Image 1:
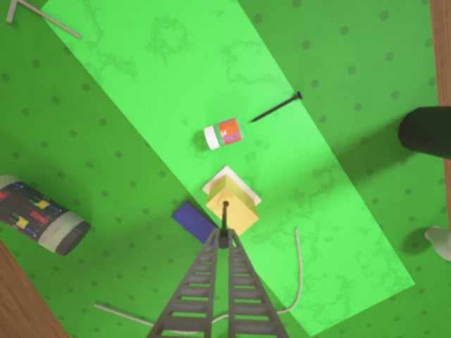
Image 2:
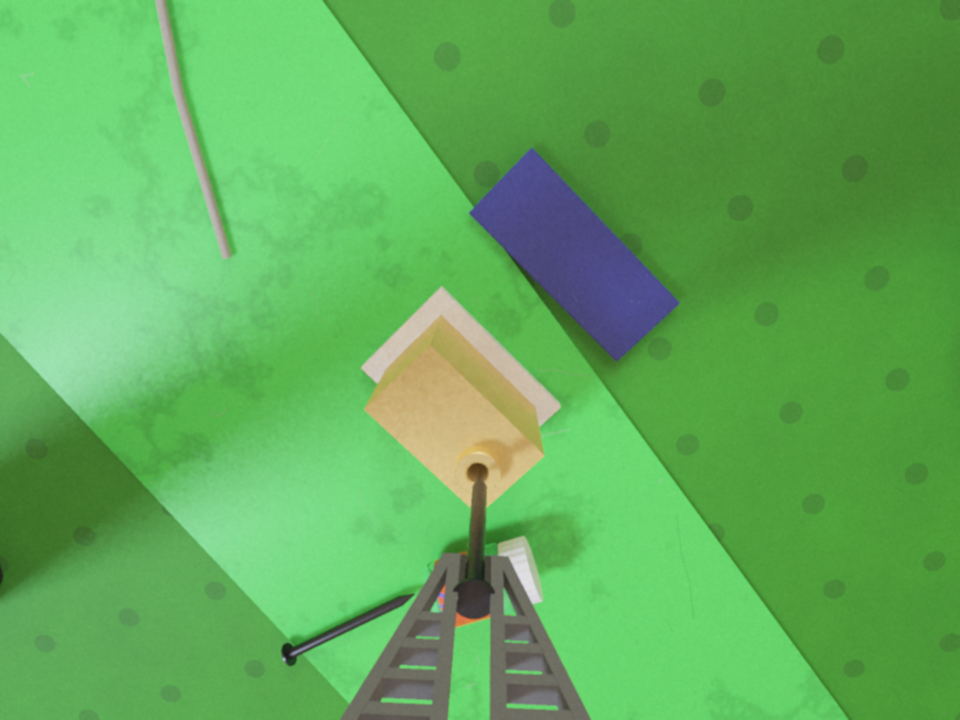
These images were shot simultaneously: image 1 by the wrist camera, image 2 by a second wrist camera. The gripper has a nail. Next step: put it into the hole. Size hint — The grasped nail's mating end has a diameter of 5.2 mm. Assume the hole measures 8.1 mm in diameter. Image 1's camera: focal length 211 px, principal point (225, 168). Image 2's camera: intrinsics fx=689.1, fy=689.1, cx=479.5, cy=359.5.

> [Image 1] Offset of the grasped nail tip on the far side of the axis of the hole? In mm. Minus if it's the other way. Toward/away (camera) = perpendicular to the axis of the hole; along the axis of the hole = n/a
0.1
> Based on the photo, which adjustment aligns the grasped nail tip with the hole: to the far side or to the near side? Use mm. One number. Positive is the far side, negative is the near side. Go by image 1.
-0.1
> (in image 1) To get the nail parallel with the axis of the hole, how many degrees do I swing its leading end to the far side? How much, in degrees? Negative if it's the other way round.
0
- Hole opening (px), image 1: (225, 204)
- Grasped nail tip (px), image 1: (224, 205)
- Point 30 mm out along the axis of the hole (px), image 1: (225, 216)
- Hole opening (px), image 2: (477, 473)
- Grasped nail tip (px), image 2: (480, 478)
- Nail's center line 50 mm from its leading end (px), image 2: (476, 552)
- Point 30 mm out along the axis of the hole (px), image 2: (475, 513)
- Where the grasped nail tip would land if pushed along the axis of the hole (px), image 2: (480, 473)
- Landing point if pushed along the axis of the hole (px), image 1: (224, 204)
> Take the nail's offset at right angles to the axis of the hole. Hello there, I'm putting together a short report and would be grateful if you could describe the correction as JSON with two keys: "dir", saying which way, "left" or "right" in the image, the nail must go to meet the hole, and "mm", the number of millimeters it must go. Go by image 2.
{"dir": "left", "mm": 0.9}
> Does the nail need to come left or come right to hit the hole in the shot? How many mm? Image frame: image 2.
Left, 0.9 mm
